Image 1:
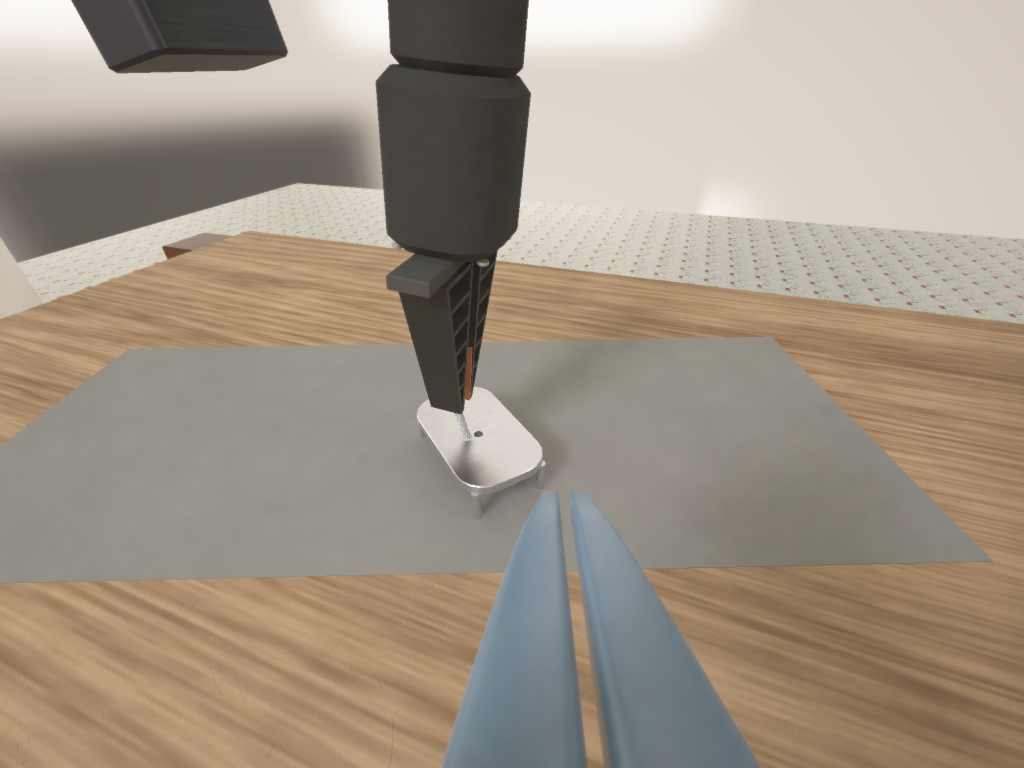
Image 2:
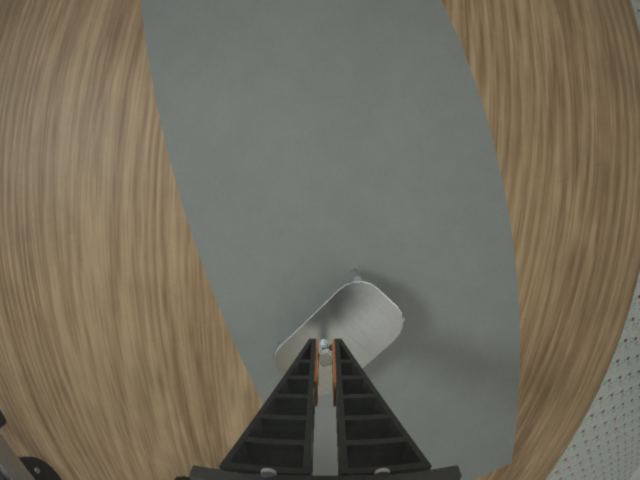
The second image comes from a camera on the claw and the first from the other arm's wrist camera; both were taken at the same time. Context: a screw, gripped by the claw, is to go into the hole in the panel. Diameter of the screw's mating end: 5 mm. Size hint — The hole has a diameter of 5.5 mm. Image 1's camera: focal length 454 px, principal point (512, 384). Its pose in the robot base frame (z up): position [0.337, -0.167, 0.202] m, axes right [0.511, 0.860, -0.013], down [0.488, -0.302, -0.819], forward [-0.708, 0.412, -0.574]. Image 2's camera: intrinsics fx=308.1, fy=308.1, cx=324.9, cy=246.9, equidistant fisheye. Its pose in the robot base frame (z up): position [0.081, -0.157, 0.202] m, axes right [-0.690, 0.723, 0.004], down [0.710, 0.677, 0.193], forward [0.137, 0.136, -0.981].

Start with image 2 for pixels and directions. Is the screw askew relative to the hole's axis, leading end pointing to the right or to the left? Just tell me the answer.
Left

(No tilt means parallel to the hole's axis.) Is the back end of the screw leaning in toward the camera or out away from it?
toward

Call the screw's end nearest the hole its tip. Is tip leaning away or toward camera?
away

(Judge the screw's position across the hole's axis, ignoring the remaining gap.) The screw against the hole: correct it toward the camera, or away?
away

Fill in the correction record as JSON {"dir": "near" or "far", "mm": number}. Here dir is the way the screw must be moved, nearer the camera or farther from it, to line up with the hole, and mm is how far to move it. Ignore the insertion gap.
{"dir": "far", "mm": 4}
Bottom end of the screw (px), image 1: (468, 438)
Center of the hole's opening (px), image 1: (478, 434)
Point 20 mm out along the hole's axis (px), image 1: (476, 407)
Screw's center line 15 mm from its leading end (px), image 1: (460, 417)
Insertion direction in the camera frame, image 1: [0.01, 0.82, 0.57]
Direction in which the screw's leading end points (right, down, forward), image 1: [0.26, 0.84, 0.47]
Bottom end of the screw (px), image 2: (323, 342)
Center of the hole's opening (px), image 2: (332, 347)
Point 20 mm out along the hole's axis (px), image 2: (333, 363)
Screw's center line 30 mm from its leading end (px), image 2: (325, 355)
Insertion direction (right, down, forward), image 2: [0.00, -0.19, 0.98]
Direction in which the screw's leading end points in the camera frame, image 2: [-0.03, 0.07, 1.00]
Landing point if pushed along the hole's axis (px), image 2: (323, 342)
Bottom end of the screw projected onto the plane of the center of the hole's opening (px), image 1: (468, 439)

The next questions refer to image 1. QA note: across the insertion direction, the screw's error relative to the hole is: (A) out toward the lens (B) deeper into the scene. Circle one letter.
A
